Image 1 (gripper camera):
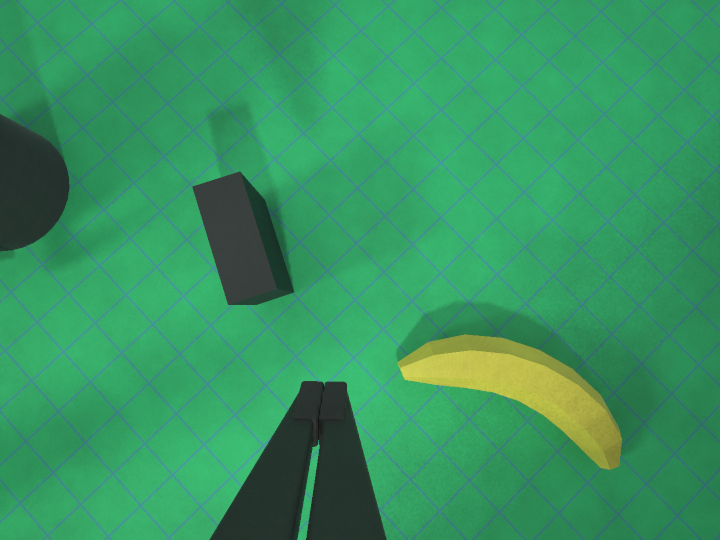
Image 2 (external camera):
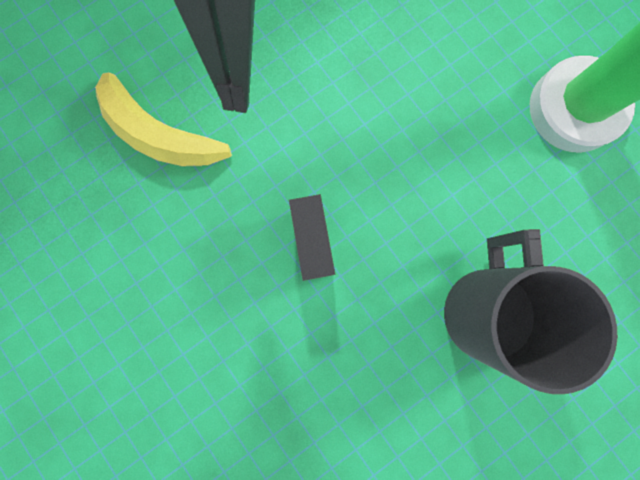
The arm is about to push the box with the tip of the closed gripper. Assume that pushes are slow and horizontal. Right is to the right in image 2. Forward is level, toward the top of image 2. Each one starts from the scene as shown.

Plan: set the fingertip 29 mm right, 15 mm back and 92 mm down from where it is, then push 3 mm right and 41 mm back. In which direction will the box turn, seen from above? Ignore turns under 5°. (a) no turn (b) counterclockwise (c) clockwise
b

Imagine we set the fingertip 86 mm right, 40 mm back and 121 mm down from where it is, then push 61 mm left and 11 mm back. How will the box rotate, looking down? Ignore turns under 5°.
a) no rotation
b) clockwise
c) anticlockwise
c

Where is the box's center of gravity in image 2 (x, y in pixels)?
[312, 240]

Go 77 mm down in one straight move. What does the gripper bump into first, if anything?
Nothing
